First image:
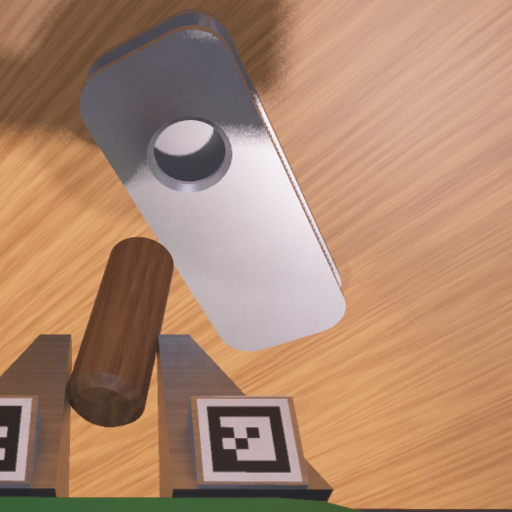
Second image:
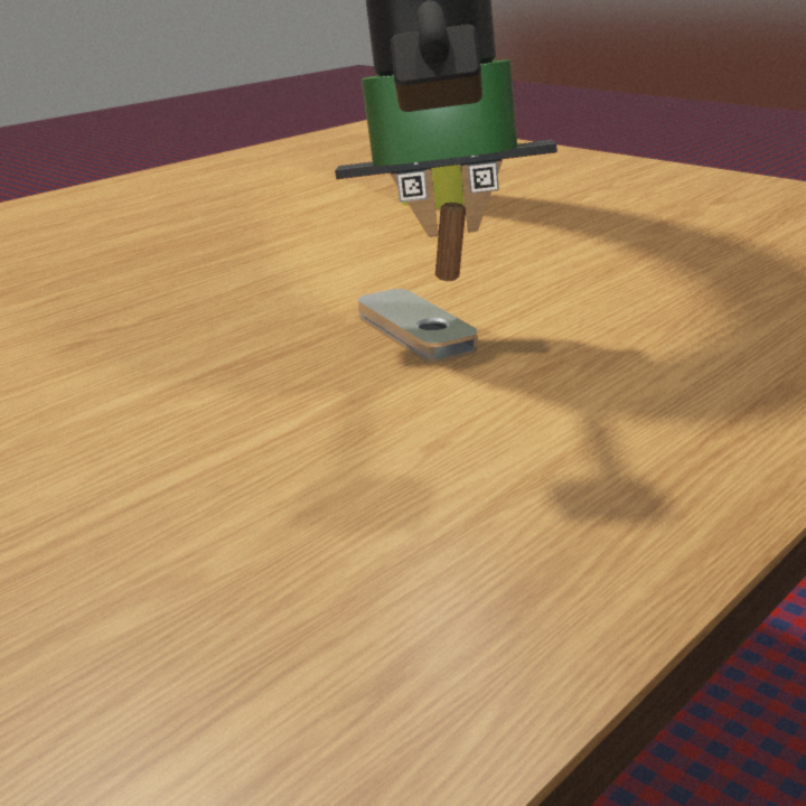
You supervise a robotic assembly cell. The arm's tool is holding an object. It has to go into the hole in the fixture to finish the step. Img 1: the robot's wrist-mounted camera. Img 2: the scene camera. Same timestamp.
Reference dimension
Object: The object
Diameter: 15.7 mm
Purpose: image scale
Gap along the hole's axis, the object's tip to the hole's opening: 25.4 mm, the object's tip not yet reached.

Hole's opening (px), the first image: (189, 156)
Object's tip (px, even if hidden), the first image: (142, 258)
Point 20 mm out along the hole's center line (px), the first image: (187, 200)
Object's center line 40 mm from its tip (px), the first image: (110, 379)
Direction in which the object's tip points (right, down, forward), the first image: [0.20, -0.67, 0.72]
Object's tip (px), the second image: (446, 278)
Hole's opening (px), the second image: (432, 324)
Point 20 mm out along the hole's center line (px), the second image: (432, 294)
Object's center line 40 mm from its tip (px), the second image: (452, 216)
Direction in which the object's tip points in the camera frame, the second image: [-0.06, 0.90, 0.44]
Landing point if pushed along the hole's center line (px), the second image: (447, 316)
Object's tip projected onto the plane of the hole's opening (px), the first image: (149, 199)

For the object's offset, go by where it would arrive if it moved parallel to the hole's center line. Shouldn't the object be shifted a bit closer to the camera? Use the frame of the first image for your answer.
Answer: Yes

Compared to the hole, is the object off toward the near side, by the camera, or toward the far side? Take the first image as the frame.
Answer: Toward the far side, 13.8 mm.

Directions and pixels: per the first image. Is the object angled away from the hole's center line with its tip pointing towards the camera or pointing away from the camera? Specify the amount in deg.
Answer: 0°
